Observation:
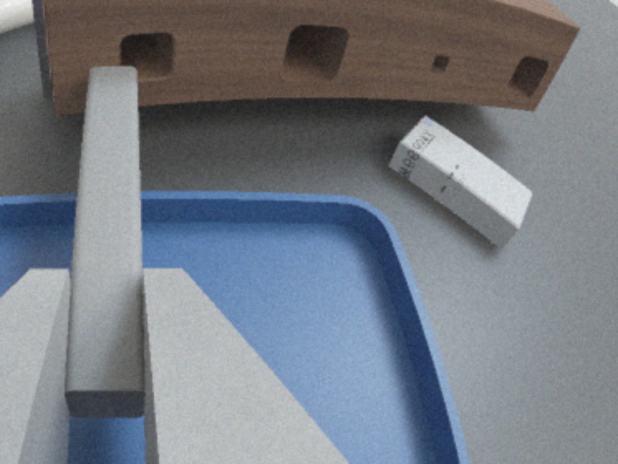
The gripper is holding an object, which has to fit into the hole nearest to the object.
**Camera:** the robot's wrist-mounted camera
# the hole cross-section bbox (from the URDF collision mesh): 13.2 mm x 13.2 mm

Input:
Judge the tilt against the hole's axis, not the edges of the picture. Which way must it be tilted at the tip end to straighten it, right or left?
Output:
left
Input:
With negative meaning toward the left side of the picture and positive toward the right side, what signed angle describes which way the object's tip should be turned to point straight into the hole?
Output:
-10°
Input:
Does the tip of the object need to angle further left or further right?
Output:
Further left
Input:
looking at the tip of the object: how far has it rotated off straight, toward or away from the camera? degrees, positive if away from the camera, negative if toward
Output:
+3°
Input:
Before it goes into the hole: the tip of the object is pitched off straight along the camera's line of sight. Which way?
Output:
Away from the lens
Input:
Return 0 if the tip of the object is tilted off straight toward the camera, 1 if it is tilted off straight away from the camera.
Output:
1
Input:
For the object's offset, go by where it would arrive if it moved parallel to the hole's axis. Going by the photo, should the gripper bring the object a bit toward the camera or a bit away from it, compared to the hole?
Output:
A bit toward the camera, 3.8 mm.
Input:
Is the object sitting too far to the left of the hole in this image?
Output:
Yes
